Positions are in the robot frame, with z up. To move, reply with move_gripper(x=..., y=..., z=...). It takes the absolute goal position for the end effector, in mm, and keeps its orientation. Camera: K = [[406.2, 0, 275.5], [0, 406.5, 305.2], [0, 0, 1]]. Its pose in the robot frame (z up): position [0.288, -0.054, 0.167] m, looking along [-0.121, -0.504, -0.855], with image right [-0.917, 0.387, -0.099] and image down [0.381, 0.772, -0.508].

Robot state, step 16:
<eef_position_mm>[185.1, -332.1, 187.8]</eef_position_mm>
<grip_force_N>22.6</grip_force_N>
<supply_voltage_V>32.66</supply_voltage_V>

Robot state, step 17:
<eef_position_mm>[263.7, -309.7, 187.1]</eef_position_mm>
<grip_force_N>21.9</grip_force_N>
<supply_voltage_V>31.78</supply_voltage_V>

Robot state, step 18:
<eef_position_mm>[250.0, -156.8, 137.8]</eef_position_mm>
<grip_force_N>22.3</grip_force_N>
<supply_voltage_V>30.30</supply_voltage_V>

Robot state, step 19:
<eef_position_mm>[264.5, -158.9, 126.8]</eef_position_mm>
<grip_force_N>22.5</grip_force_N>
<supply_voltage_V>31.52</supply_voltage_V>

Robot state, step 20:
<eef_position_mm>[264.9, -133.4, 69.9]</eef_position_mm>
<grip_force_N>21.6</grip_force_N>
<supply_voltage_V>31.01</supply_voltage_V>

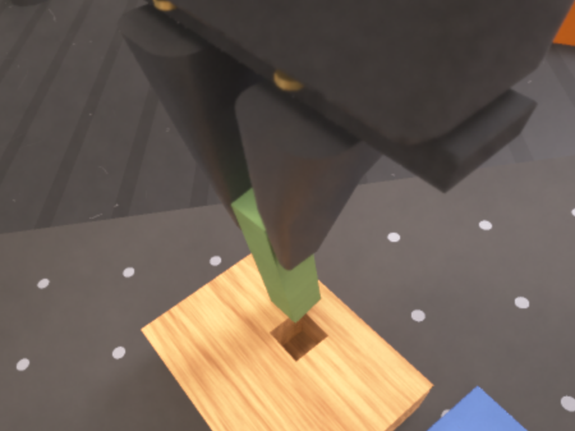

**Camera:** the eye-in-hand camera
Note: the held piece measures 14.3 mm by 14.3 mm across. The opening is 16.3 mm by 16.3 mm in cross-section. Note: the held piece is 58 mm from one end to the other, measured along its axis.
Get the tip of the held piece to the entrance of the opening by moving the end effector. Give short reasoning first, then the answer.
Now at [264.9, -133.4, 69.9]
Move by [4.8, 12.8, -2.8]
x: 264.9 + 4.8 = 269.7
y: -133.4 + 12.8 = -120.6
z: 69.9 - 2.8 = 67.1
Final answer: move_gripper(x=269.7, y=-120.6, z=67.1)
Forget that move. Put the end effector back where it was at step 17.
move_gripper(x=263.7, y=-309.7, z=187.1)
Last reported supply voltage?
31.01 V
